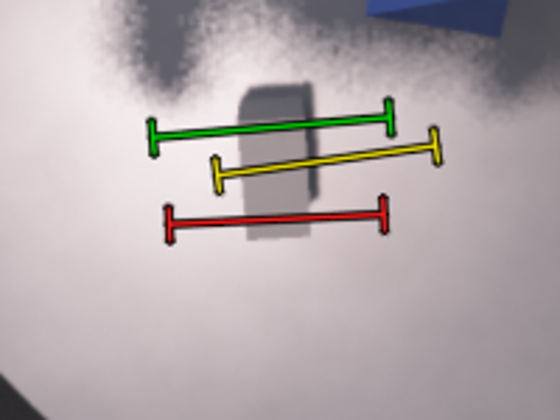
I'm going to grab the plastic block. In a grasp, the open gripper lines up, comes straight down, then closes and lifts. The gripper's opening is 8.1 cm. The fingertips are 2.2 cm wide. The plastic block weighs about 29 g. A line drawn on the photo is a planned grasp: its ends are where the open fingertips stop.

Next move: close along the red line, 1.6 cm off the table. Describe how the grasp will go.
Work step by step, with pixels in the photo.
Open fingertips: (169, 224) and (383, 214)
Way in: clear.
The fingers overlap it by 1.5 cm from their tips.
Width at the pads: 2.2 cm
Once gripped, the pads press on it head-on.
Weight: about 29 g
Center of mass: (274, 166), 1.8 cm horizontally from the middle of where it's gripped
The pads can hold that.
Answer: It's held firmly, and lifts cleanly.
